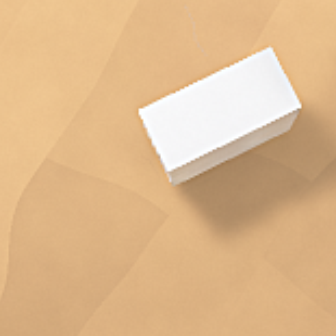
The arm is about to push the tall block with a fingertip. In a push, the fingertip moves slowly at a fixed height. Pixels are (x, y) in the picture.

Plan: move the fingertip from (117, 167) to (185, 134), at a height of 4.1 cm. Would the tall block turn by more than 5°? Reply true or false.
false
